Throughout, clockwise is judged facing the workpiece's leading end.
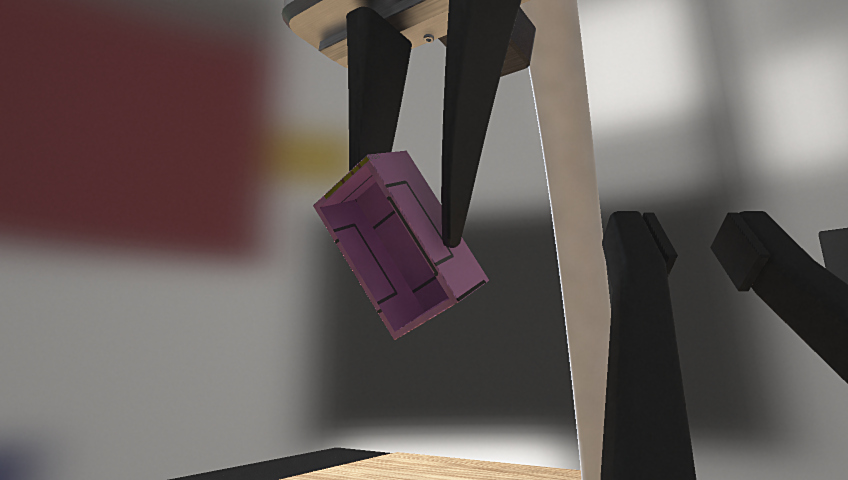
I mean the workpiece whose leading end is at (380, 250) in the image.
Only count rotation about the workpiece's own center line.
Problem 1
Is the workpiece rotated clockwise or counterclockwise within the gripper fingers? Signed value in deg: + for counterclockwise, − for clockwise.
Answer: 25
